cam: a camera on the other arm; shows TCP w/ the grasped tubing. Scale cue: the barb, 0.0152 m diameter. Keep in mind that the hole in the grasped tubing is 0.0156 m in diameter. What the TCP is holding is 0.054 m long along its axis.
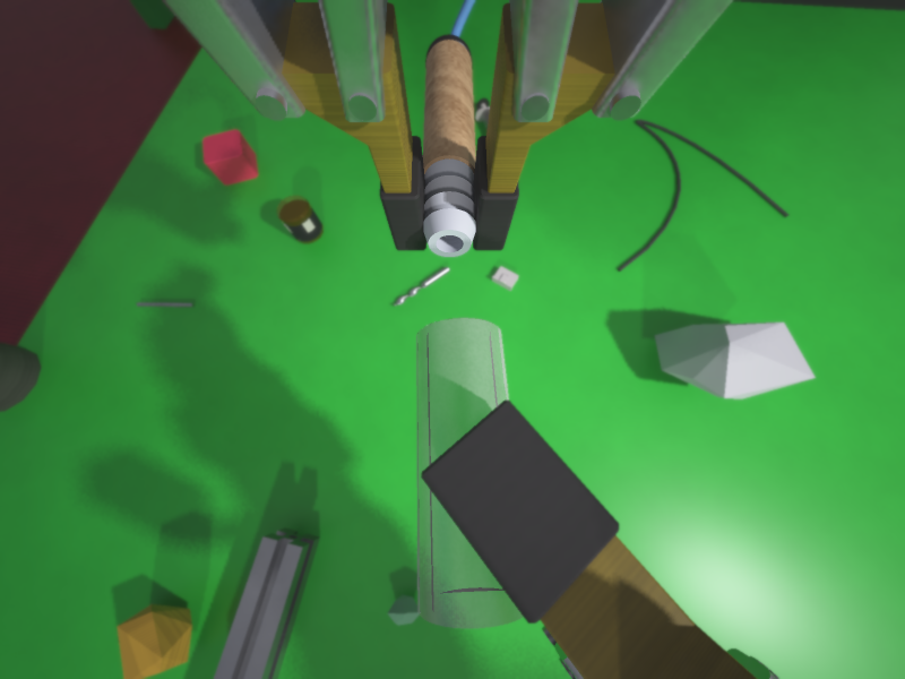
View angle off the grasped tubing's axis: 67 deg

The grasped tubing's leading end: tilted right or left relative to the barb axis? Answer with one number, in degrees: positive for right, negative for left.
-2

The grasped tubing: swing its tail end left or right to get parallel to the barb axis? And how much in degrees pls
2 deg left
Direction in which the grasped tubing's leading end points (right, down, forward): [-0.05, -0.92, 0.39]
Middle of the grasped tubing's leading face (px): (458, 336)
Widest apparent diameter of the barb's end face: 43 px
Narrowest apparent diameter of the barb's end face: 27 px

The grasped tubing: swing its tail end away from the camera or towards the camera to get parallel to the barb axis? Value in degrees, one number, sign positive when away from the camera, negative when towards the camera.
1
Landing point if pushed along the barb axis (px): (457, 244)
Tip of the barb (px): (449, 244)
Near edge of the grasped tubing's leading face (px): (459, 317)
